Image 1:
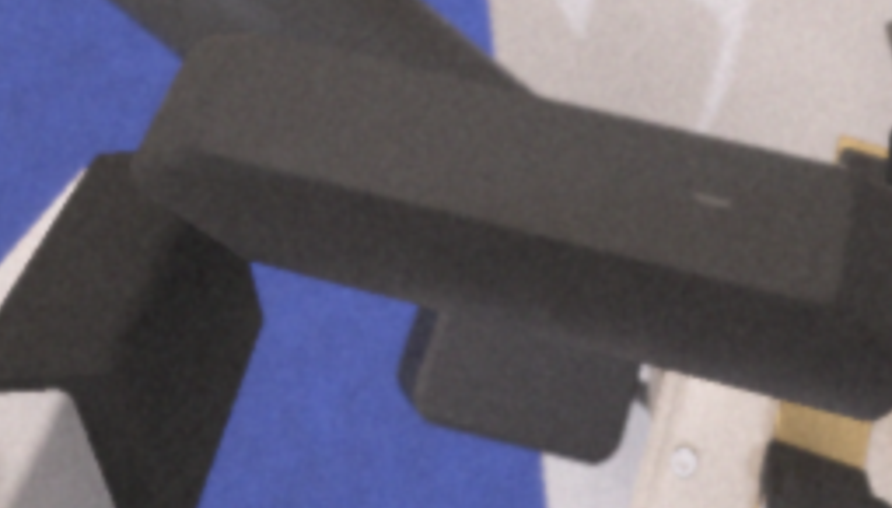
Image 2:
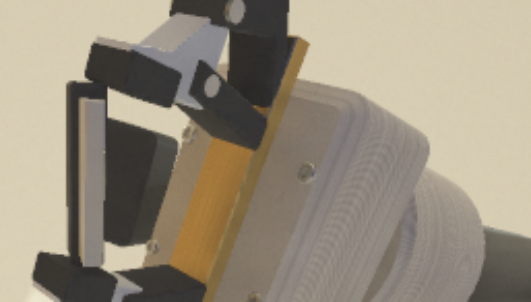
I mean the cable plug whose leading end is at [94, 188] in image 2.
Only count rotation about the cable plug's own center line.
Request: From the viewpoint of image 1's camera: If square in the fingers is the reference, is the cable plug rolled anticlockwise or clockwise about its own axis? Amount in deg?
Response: clockwise, 16°
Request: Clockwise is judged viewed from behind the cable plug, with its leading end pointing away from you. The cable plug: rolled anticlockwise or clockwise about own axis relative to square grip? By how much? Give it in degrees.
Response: clockwise, 16°
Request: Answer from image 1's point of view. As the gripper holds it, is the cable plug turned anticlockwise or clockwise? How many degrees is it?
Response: clockwise, 16°
